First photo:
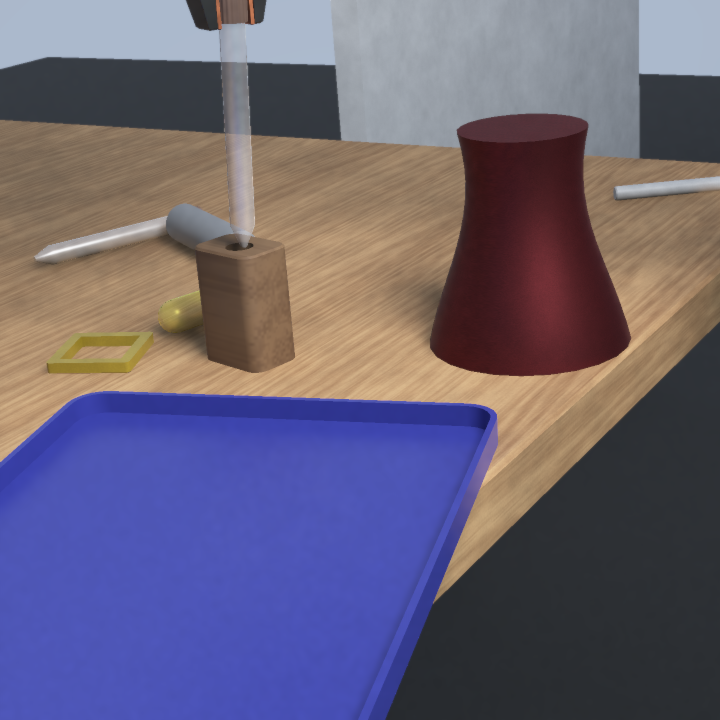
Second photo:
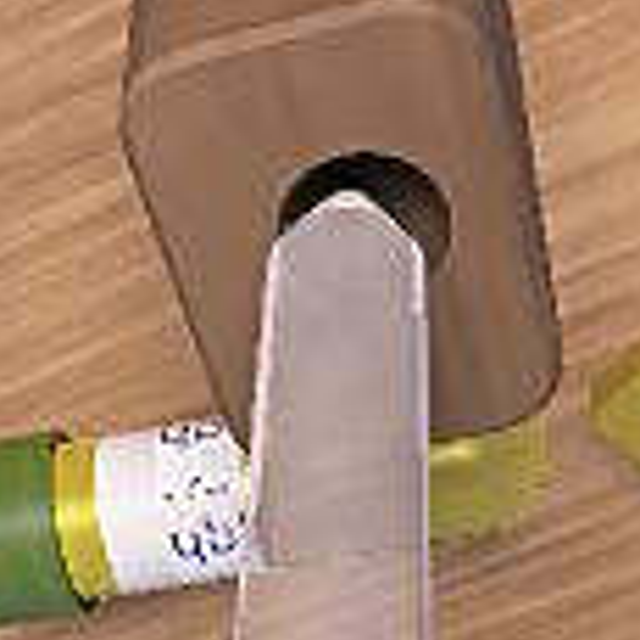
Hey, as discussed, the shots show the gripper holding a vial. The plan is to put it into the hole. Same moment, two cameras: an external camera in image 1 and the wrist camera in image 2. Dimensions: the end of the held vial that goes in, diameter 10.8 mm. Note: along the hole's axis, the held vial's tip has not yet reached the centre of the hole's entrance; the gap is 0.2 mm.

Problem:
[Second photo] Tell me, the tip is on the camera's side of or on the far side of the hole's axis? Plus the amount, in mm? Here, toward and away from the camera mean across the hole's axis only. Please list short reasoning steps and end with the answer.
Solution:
The second photo: tip at [349, 206], hole at [364, 229]
The first photo: tip at [243, 246], hole at [239, 246]
Let g be the gap along the axis, d the offset away from the second photo's camera, and s the offset to the right in the second photo
s ≈ -1.0 mm
In the second photo it looks -1.7 mm out along the axis: 0.53 g + 0.85 d = -1.7
In the first photo it looks -0.2 mm out along the axis: 0.96 g + 0.25 d - 0.13 s = -0.2
Solving: g = 0.2 mm, d = -2.1 mm
Answer: Camera's side, 2.1 mm
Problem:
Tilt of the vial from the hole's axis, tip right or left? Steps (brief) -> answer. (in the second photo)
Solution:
Tip at [349, 206]
30 mm back along its center line: [339, 452]
If it were straight, that would be at [358, 469]
The difference has a component of 17.6 px left
At about 16.46 px/mm, that's 17.6 / 16.46 = 1.1 mm
Its tail end leans asin(1.1 / 30) = 2° that way, so its tip points right
Answer: Right
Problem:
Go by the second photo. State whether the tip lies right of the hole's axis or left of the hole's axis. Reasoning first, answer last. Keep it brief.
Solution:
Tip at [349, 206], hole at [364, 229]
Gap along the axis ≈ 0.2 mm
Pushed straight in, it lands at [349, 204]
Its miss has a component of 14.1 px left
Scale that way ≈ 14.09 px/mm
Offset = 14.1 / 14.09 = 1.0 mm
Answer: Left
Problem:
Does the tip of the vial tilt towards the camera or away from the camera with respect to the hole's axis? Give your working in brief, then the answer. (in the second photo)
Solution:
If it were straight, the vial would be seen about 31° from end-on
It's seen about 29° from end-on
Its tail end leans 31 - 29 = 2° towards the camera, so its tip points away from the camera
Answer: Away
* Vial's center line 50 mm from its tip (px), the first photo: [237, 132]
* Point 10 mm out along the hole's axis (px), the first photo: [237, 224]
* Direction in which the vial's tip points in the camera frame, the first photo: [0.02, 0.93, 0.37]
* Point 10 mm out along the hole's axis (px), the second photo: [367, 309]
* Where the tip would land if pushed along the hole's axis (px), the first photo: [243, 247]
